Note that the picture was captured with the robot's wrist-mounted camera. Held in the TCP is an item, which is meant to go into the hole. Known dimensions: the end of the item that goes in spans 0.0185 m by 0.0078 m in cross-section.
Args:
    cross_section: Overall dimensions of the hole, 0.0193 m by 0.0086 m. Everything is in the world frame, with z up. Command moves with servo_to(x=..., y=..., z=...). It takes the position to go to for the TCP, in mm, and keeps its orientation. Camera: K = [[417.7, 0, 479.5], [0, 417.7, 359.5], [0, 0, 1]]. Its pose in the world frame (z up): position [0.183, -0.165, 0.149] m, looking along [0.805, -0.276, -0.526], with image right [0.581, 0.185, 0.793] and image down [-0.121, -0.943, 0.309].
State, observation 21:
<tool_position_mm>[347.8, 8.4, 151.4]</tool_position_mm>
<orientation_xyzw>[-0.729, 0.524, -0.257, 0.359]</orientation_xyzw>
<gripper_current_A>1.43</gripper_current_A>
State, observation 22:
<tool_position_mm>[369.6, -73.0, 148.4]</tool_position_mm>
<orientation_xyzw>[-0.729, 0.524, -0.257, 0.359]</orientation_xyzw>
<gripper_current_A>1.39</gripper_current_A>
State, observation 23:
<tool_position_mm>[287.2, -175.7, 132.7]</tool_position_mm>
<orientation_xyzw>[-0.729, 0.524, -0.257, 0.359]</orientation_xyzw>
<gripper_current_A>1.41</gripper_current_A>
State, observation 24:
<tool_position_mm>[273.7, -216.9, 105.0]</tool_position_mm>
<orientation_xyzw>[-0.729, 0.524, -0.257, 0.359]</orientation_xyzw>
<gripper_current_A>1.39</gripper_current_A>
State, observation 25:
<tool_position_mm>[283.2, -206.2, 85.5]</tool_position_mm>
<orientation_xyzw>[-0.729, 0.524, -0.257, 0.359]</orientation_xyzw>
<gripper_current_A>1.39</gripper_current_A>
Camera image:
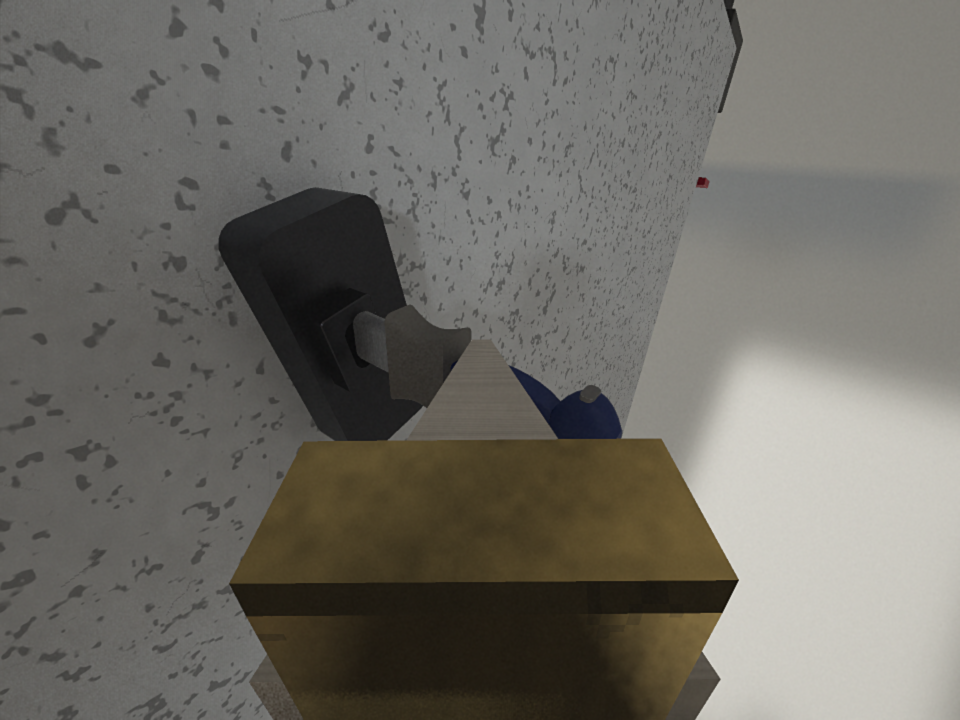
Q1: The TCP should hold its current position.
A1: servo_to(x=283.2, y=-206.2, z=85.5)
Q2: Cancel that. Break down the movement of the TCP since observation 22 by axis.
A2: [-86.4, -133.2, -62.9]
